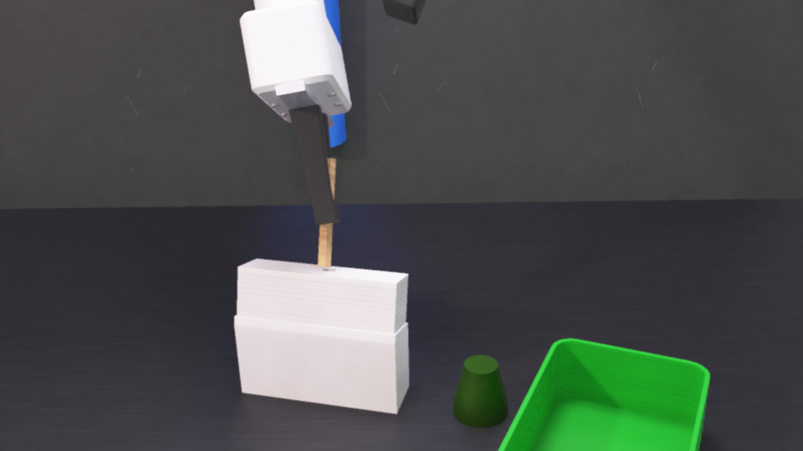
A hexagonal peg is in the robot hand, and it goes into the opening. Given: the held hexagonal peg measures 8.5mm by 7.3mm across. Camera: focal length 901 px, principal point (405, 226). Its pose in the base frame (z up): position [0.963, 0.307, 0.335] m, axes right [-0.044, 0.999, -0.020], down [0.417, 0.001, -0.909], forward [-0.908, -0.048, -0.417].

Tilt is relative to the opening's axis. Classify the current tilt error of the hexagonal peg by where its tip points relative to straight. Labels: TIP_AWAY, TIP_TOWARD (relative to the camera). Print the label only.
TIP_TOWARD
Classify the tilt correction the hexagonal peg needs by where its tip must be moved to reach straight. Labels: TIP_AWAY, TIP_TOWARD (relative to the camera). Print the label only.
TIP_AWAY
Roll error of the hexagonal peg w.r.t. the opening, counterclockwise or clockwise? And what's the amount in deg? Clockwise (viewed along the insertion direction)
Unclear from this view: somewhere between 23° clockwise and 12° counterclockwise. I'd look again from closer, or from another side.
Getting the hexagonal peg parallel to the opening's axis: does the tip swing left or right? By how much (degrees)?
1° right
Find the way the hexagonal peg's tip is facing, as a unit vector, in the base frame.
[0.45, -0.04, -0.89]
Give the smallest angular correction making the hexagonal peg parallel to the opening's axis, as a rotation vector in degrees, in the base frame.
[-1, 11, -1]
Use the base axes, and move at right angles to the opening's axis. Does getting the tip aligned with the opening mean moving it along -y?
No
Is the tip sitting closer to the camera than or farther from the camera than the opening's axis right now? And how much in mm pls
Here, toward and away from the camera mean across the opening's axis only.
Can't tell exactly from this view: somewhere between 12.0 mm closer and 1.0 mm farther. I'd look again from closer, or from another side.
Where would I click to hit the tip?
(324, 266)
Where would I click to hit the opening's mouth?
(329, 269)
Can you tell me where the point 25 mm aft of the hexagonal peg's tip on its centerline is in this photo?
(326, 226)
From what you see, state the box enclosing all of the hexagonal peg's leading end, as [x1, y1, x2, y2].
[317, 266, 330, 267]
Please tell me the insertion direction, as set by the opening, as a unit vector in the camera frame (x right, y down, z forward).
[-0.05, 0.99, 0.16]
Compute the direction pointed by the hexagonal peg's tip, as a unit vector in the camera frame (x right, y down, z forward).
[-0.05, 1.00, -0.04]
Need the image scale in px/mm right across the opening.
1.6
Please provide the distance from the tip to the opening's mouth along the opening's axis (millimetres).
2.0
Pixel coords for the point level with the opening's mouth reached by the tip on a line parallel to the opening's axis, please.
(324, 270)
